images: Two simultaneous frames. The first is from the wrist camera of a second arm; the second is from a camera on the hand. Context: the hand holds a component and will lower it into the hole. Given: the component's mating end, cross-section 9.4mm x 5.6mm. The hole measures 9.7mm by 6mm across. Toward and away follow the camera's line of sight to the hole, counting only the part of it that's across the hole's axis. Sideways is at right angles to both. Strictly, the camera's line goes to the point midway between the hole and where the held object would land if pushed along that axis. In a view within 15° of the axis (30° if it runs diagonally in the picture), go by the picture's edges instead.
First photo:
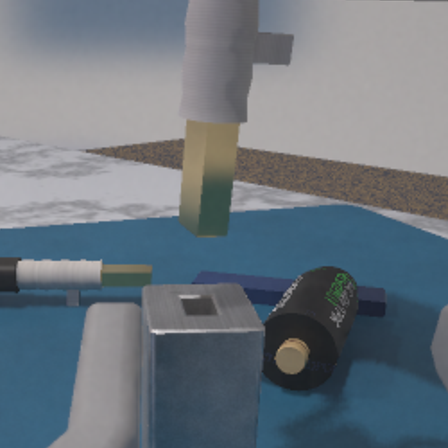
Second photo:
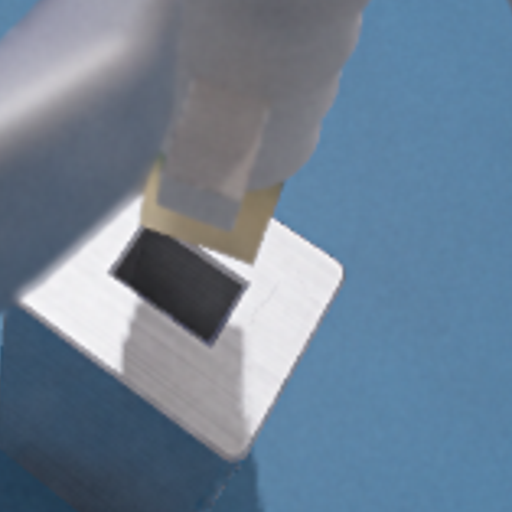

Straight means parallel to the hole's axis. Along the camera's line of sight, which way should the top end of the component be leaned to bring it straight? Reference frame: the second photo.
Away from the camera
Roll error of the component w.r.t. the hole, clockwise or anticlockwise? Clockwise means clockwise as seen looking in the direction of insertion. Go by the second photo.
Anticlockwise
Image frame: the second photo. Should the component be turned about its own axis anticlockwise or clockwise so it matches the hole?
Clockwise
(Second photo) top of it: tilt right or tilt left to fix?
right
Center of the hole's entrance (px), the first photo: (199, 304)
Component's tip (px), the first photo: (202, 229)
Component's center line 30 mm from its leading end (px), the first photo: (219, 45)
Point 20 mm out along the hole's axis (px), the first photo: (203, 197)
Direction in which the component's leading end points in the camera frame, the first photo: [-0.06, 0.90, 0.42]
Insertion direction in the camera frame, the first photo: [-0.01, 0.92, 0.40]
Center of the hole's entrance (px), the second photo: (178, 278)
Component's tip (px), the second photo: (204, 213)
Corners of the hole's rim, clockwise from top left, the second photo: (150, 219), (243, 284), (209, 340), (113, 272)
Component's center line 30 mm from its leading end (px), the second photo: (253, 28)
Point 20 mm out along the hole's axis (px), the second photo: (215, 182)
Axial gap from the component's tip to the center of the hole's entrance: 14 mm
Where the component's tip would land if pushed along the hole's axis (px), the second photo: (180, 278)
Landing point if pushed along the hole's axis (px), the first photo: (199, 304)
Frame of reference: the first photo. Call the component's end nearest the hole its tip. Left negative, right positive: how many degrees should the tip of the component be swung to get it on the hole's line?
3°
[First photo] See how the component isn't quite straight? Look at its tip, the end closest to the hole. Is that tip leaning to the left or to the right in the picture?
Left
